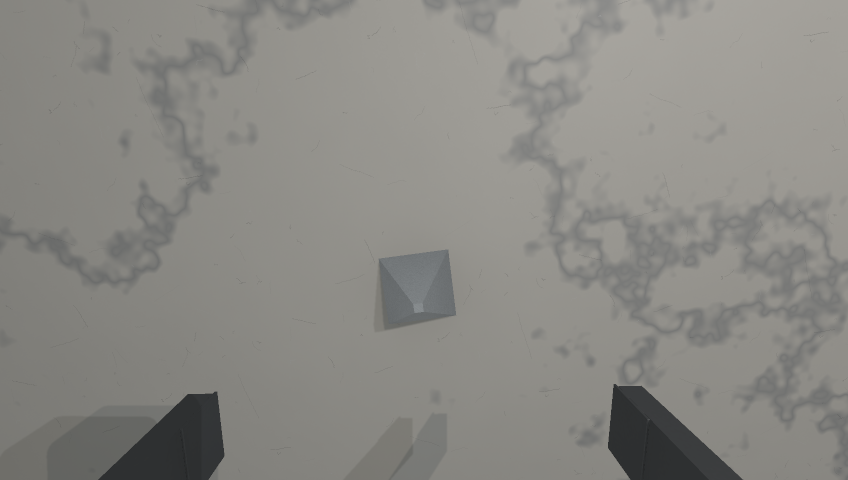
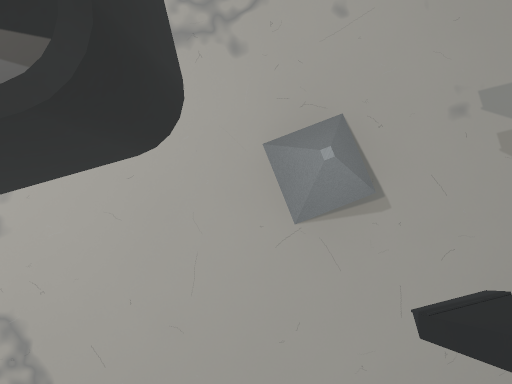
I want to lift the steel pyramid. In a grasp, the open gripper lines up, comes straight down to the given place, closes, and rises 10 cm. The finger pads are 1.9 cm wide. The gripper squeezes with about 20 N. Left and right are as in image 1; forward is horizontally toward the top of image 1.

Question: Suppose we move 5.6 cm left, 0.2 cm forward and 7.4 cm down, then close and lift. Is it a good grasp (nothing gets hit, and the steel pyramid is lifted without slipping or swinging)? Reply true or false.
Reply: false

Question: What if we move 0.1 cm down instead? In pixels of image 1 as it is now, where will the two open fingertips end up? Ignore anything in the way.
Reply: (222, 422) and (609, 414)

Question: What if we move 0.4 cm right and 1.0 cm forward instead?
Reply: (233, 388) and (628, 381)

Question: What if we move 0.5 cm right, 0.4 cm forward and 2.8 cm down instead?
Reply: (277, 357) and (582, 352)

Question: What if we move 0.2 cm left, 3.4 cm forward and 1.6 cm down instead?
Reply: (231, 286) and (586, 281)
